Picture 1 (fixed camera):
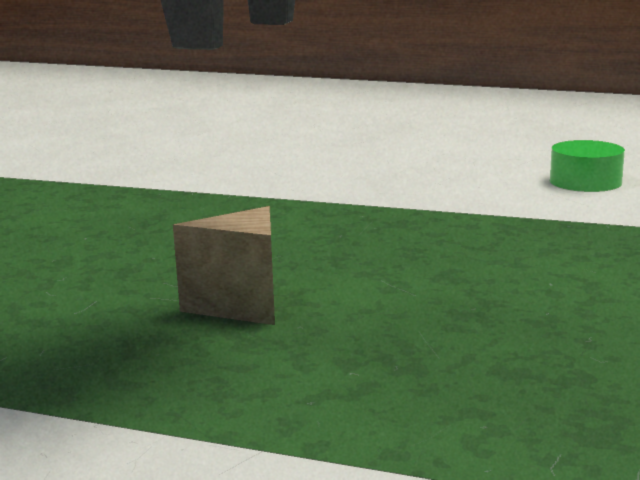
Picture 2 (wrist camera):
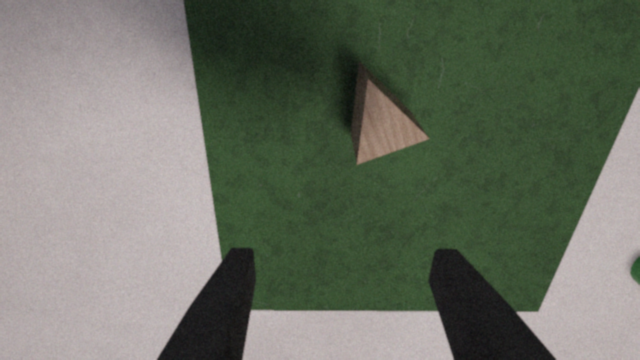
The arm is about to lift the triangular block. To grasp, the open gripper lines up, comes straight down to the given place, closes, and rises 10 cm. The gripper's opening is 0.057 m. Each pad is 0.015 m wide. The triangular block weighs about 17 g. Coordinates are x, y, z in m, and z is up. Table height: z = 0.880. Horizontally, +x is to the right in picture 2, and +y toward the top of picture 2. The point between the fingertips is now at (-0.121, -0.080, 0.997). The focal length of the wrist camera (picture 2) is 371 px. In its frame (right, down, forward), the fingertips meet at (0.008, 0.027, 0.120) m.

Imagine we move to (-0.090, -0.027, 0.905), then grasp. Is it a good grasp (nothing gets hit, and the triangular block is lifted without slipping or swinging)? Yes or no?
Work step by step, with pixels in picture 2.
Open fingertips: (339, 43) and (460, 45)
Their height above the table: 0.025 m
Way in: clear.
Between the pads: nothing. They close 0.005 m to the side of it.
Answer: No
